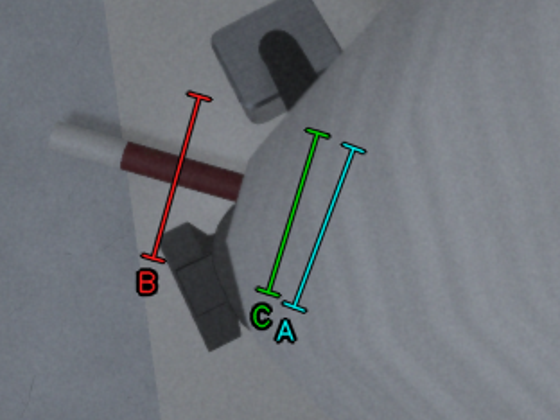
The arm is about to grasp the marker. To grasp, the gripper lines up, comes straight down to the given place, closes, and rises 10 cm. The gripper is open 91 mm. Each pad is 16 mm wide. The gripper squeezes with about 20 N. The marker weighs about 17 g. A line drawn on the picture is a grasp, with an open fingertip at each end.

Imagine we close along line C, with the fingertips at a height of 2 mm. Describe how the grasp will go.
It's held firmly, and lifts cleanly.
